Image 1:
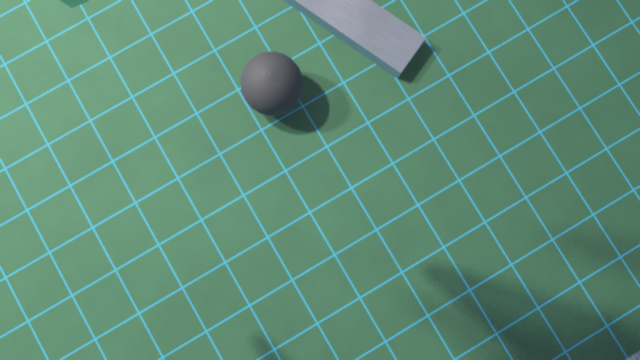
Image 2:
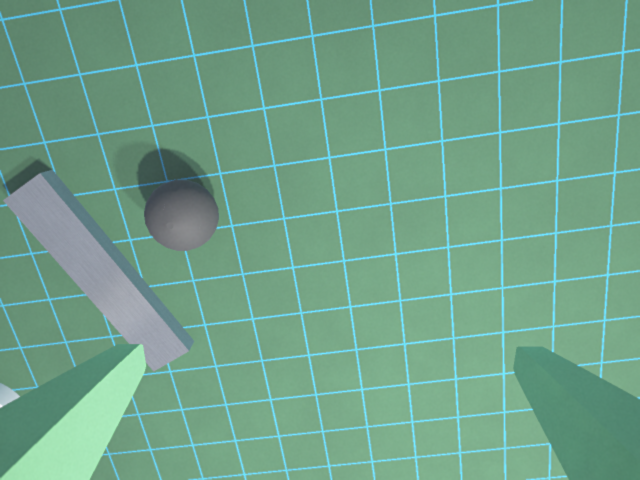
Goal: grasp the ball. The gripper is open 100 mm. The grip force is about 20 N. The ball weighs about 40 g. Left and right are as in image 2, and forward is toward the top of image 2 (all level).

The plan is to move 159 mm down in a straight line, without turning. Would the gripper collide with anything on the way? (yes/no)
no
